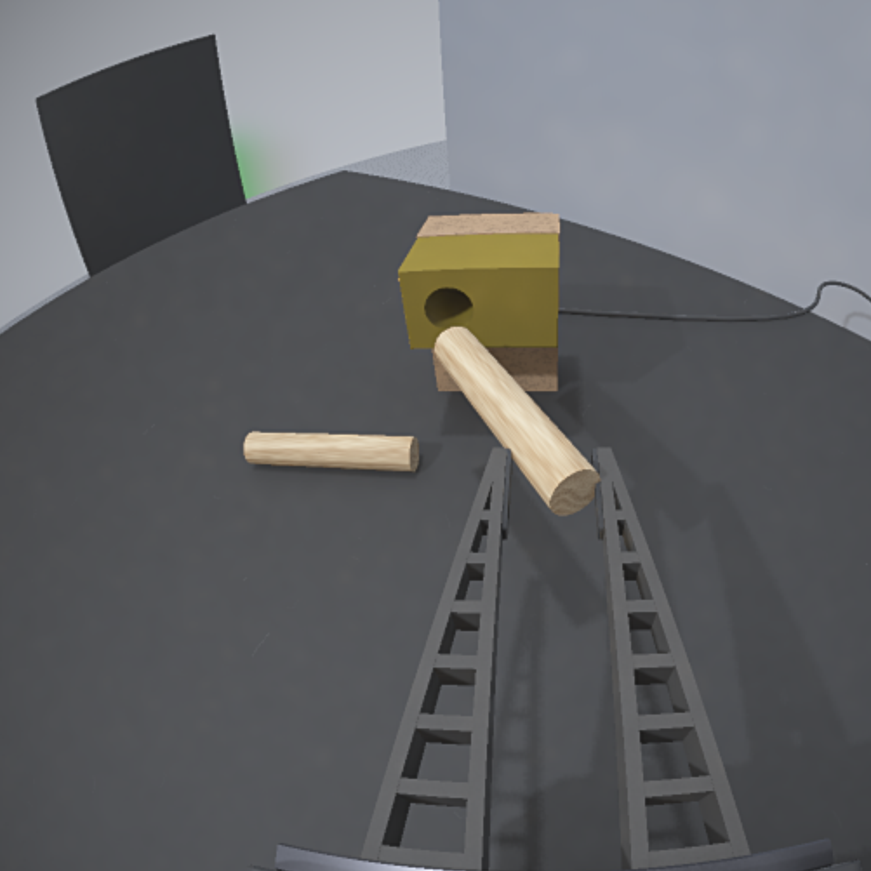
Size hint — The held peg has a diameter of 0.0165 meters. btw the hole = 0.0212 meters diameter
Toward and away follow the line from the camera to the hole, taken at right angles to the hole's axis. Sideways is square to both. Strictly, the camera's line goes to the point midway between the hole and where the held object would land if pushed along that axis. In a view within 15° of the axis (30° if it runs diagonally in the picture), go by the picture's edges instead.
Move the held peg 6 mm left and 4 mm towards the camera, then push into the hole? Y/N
No. Tilt the held peg's tail end 26.9 degrees left and 12.7 degrees away from the camera, pivoting on its tip. Then make that move, and guide it straight in.
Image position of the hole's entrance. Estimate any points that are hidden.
(448, 309)
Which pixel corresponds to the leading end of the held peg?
(454, 345)
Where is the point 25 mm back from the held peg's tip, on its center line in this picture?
(478, 375)
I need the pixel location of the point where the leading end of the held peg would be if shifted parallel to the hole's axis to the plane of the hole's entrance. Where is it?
(461, 320)
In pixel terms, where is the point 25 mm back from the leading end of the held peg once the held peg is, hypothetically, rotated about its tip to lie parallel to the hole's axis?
(444, 382)
